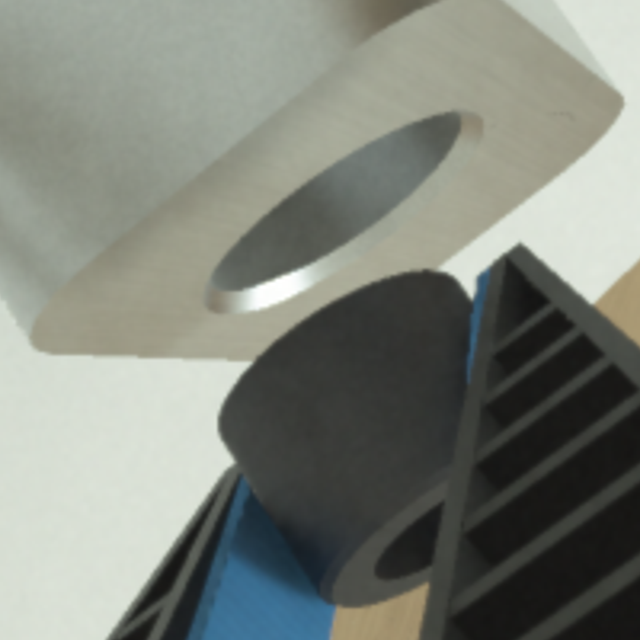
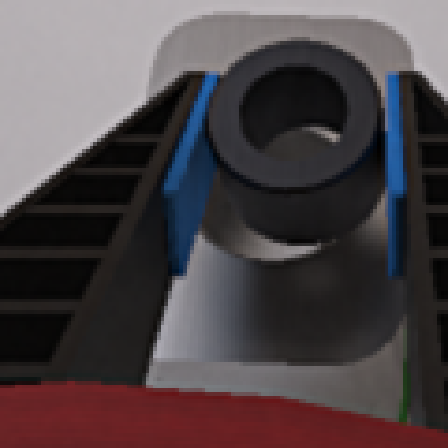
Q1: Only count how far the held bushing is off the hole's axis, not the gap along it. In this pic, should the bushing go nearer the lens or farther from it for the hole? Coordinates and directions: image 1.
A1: Farther

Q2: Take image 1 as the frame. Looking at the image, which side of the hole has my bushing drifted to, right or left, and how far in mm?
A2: Left, 8 mm

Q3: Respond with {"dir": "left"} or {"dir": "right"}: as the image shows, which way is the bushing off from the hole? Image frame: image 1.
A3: {"dir": "left"}

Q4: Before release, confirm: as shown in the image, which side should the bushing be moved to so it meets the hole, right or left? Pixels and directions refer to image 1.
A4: Right

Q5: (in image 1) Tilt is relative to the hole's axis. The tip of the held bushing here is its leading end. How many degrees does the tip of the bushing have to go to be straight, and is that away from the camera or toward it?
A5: 10°, toward the camera

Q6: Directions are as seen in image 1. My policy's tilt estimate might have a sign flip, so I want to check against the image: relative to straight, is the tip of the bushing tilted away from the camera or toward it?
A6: The tip is tilted away from the camera.
